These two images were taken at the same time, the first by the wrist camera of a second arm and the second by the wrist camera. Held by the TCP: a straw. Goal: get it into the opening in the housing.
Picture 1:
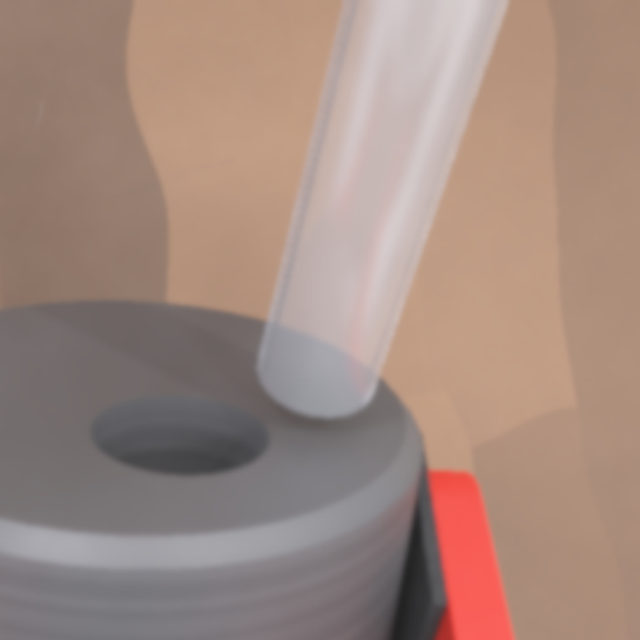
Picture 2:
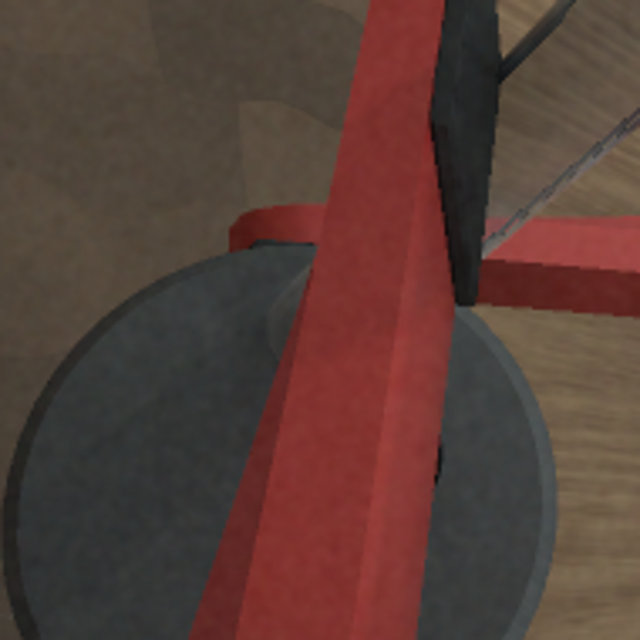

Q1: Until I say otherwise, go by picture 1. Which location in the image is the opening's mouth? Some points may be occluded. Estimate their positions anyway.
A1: (180, 433)

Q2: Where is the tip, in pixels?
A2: (315, 375)

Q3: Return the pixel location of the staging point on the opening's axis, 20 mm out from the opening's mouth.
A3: (193, 200)

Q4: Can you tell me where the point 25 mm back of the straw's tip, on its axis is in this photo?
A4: (390, 118)

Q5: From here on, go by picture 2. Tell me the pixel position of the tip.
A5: (318, 330)

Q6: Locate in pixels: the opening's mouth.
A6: (364, 455)

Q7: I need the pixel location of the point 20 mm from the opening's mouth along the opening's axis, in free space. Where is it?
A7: (364, 418)

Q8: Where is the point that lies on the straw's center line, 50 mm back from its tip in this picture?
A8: (520, 138)

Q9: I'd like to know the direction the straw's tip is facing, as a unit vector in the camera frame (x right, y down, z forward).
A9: [-0.49, 0.39, 0.78]

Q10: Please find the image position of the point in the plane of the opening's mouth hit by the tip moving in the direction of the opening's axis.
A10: (319, 339)

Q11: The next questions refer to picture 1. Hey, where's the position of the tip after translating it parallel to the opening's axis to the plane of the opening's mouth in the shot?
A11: (311, 416)

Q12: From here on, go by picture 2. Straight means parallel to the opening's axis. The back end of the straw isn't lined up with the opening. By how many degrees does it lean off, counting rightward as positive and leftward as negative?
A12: +19°

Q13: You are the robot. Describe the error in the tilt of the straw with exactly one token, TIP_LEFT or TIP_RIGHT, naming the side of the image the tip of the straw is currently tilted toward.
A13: TIP_LEFT

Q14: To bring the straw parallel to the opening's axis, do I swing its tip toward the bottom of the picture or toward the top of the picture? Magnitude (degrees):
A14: Up, 6 degrees

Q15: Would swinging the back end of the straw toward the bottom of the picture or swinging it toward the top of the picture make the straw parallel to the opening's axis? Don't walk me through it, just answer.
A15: Down

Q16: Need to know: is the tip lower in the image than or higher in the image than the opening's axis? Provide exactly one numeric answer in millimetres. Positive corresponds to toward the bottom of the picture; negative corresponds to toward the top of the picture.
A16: -11.6

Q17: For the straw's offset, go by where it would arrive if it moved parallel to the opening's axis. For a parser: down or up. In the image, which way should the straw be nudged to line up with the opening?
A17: down
